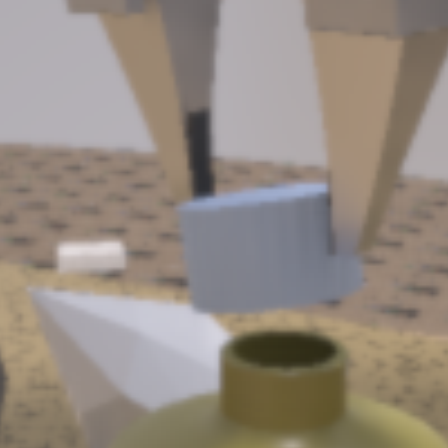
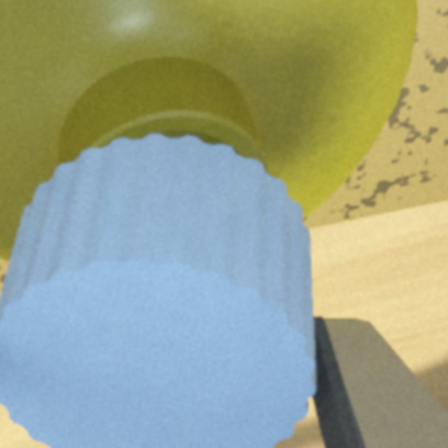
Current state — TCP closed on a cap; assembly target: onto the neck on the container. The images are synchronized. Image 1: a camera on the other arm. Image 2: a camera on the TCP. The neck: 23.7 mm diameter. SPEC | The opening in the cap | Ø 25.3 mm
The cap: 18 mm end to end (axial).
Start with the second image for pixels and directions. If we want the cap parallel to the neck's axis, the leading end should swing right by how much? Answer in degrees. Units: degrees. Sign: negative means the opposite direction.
-11

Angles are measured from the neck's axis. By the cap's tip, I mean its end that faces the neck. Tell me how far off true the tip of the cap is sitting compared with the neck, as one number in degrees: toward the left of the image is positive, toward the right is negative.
-11°

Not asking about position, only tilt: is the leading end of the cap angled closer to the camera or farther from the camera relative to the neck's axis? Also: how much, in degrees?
Farther, 4 deg

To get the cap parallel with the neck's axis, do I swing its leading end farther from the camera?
No
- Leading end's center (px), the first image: x=277, y=295
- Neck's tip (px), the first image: x=284, y=349
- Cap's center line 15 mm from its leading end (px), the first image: x=266, y=212
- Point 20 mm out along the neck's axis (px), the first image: x=286, y=242
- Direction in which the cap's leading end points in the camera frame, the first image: [0.12, 0.95, 0.30]
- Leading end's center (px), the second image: x=158, y=258
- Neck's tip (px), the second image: x=165, y=202
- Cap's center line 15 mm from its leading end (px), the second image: x=146, y=358
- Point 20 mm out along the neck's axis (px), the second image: x=190, y=326
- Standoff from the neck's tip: 9.8 mm
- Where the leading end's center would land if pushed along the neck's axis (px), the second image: x=148, y=201
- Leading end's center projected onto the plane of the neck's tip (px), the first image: x=276, y=346
